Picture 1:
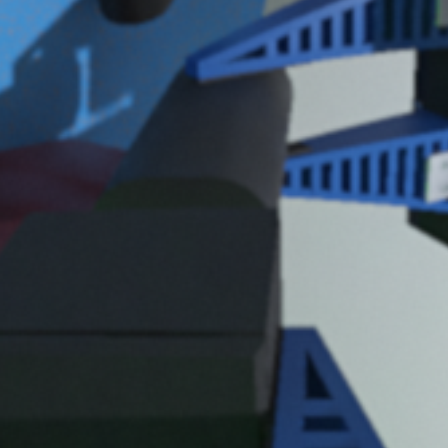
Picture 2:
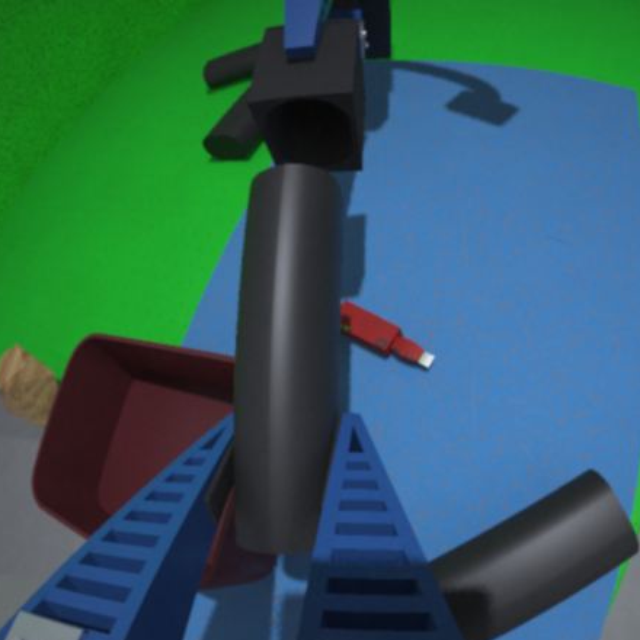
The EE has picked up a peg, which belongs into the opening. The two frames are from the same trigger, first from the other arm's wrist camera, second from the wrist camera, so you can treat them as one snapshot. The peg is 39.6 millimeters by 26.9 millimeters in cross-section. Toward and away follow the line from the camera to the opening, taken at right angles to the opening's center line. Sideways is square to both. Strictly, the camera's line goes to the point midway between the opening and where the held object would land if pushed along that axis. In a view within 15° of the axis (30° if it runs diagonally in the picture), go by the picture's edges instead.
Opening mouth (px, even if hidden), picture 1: [159, 289]
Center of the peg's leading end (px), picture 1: [180, 236]
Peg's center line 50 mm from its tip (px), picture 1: [210, 151]
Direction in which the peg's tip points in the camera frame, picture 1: [-0.02, 0.58, -0.81]
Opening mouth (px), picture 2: [310, 138]
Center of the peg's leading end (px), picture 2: [299, 198]
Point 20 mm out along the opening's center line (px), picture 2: [305, 185]
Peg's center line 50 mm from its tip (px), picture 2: [290, 351]
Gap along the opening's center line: 24.7 mm
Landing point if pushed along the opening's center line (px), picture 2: [305, 139]
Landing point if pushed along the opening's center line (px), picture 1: [159, 298]
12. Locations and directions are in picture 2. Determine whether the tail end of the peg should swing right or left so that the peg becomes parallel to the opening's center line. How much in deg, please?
0 deg
